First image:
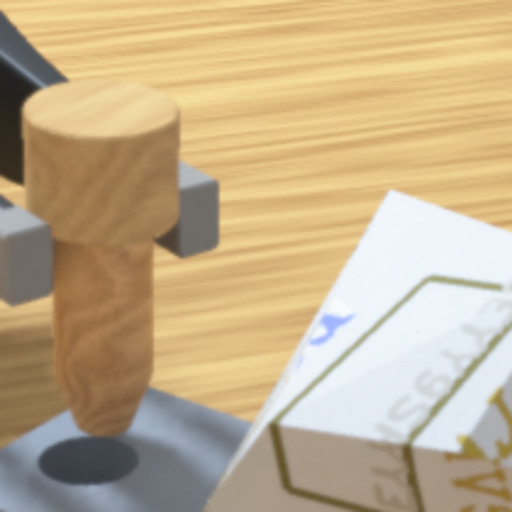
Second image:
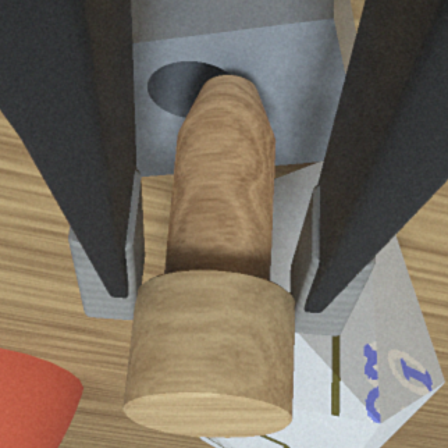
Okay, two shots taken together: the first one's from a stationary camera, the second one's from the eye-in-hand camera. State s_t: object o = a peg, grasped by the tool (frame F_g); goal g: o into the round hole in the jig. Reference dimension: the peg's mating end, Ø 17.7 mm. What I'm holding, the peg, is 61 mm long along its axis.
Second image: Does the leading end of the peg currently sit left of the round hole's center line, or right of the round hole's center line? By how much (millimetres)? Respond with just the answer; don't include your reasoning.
right, 6.7 mm
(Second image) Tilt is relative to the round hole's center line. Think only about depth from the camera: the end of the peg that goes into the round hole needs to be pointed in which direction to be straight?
Away from the camera
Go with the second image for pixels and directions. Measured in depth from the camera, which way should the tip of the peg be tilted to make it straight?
Away from the camera
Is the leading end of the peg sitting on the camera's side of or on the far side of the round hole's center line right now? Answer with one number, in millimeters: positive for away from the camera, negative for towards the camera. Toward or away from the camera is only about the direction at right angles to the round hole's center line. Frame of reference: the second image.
-5.3
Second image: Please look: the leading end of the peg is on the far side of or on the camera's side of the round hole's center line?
camera's side
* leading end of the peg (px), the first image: (103, 422)
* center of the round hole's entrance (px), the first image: (88, 460)
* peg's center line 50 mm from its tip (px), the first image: (102, 169)
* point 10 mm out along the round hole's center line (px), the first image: (86, 411)
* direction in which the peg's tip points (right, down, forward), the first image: [-0.06, 0.87, 0.50]
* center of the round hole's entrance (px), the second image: (194, 91)
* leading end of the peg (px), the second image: (229, 91)
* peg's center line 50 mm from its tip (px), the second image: (212, 349)
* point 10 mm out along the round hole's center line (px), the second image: (190, 134)
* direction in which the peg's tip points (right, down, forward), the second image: [0.05, -0.90, 0.42]
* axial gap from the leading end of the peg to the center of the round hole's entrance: 3.3 mm
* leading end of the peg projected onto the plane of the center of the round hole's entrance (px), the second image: (230, 77)
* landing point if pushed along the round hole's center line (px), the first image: (104, 438)
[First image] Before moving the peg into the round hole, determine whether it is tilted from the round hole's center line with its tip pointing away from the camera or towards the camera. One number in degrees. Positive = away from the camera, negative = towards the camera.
2
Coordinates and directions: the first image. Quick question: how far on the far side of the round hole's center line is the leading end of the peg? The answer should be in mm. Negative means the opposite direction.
8.0
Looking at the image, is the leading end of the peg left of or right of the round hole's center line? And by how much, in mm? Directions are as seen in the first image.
right, 3.0 mm
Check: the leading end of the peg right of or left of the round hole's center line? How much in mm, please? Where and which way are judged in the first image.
right, 3.0 mm
